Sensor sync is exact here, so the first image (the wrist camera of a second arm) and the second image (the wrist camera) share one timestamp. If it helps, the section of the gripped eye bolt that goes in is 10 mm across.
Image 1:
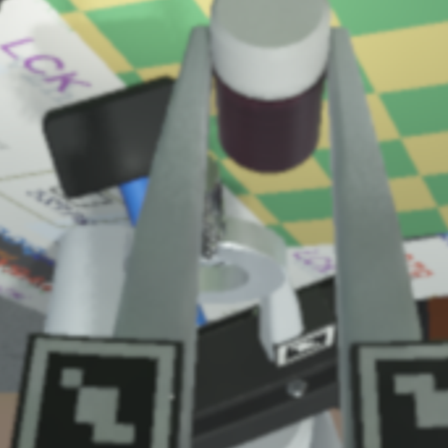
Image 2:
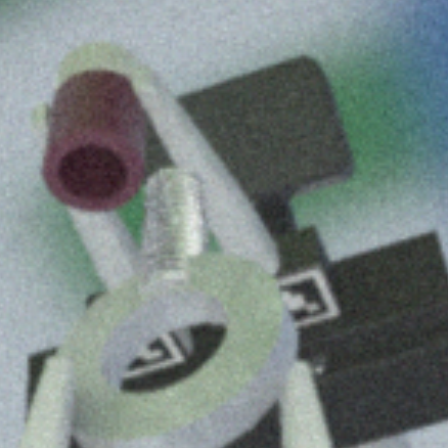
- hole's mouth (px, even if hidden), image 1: [269, 131]
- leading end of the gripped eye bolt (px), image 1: [190, 173]
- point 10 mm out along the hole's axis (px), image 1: [268, 163]
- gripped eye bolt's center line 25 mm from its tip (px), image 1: [200, 237]
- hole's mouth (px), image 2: [92, 173]
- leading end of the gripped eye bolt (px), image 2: [176, 191]
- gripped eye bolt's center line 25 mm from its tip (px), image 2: [173, 295]
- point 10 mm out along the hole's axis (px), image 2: [89, 211]
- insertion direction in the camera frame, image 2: [-0.02, -0.69, 0.73]
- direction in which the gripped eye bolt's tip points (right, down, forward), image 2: [0.00, -0.66, 0.75]
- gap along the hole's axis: 6.4 mm
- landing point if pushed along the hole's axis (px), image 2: [176, 168]
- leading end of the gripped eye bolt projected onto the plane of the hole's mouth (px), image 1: [187, 152]
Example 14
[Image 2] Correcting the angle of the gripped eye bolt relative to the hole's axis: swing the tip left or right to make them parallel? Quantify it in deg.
1 deg left
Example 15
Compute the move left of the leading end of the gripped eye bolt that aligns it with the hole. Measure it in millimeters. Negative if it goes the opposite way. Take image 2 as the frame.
13.4
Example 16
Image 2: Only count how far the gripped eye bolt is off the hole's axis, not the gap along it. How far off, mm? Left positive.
-13.4 mm
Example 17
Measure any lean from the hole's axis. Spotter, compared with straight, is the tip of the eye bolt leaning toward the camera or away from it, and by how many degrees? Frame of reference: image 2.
Away from the camera, 2°
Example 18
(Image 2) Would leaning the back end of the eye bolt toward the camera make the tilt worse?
Yes
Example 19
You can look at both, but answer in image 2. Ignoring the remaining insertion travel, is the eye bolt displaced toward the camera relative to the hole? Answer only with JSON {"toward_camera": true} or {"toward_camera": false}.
{"toward_camera": true}
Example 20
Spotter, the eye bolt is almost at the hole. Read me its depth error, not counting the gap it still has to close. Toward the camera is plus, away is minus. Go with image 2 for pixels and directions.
+1.7 mm
